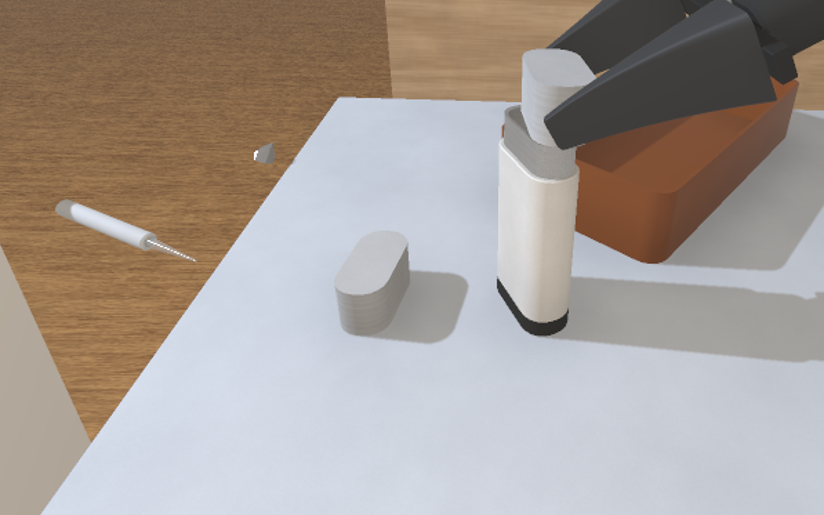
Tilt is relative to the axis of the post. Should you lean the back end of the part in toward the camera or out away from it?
toward
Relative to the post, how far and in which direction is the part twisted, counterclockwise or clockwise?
It's twisted 18.1° clockwise.
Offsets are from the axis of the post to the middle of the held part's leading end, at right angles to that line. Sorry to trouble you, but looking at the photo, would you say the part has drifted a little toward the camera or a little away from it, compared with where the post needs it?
toward
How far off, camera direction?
4.9 mm too close to the camera.
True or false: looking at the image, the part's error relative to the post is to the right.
True
